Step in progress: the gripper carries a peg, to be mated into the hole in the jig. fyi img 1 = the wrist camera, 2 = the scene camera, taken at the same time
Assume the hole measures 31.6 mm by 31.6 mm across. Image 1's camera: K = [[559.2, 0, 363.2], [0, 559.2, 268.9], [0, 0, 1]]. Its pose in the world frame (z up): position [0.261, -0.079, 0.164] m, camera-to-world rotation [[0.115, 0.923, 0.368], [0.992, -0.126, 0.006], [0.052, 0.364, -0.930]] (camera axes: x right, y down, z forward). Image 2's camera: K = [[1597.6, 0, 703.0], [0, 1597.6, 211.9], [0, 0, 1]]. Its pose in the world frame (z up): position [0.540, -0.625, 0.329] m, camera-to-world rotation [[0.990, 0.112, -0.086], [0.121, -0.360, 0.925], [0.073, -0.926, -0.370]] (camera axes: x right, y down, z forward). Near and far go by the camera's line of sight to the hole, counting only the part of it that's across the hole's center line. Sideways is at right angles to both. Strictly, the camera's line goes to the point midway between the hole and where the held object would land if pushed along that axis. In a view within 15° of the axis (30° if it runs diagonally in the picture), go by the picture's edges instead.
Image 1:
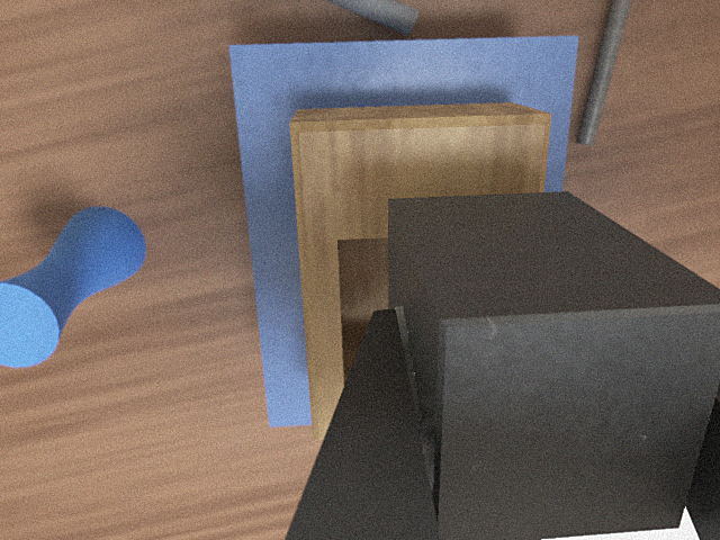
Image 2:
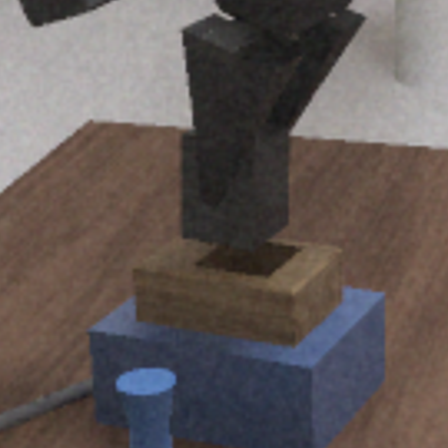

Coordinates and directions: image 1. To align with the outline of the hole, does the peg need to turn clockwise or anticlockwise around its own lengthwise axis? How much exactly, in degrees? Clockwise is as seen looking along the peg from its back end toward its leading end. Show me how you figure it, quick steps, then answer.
Across its leading end, its midline runs from (391, 281) to (552, 272)
Matched to the hole, that would run from (391, 281) to (552, 272)
So it's rolled about 0°
Final answer: 0°
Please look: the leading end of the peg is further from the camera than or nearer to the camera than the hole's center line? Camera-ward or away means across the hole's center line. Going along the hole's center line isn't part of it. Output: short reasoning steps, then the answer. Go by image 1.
Image 1: leading end at (472, 276), hole at (422, 313)
Image 2: leading end at (235, 232), hole at (248, 256)
Let g be the gap along the axis, d the offset away from image 1's camera, and s the offset to the right in image 1
s ≈ 11.4 mm
In image 1 it looks -3.4 mm out along the axis: 0.46 g + 0.88 d - 0.1 s = -3.4
In image 2 it looks 10.0 mm out along the axis: 0.92 g - 0.03 d + 0.4 s = 10.0
Solving: g = 5.7 mm, d = -5.6 mm
Final answer: Nearer
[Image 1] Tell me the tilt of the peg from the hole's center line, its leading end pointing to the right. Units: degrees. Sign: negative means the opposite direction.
-1
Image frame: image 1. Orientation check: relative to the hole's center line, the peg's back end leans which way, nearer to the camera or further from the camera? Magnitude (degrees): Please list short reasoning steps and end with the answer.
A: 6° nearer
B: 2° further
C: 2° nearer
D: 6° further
Leading end at (472, 276)
30 mm back along its center line: (531, 370)
If it were straight, that would be at (526, 364)
The difference has a component of 7.6 px further from the camera
At about 6.45 px/mm, that's 7.6 / 6.45 = 1.2 mm
Its back end leans asin(1.2 / 30) = 2° that way, so its leading end points nearer to the camera
Final answer: B
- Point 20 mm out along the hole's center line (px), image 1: (440, 367)
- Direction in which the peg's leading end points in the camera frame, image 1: [-0.08, -0.39, 0.92]
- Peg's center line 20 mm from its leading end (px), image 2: (235, 185)
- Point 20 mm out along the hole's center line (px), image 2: (247, 209)
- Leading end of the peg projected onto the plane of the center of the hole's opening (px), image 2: (236, 245)
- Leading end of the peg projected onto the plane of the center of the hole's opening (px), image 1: (465, 265)
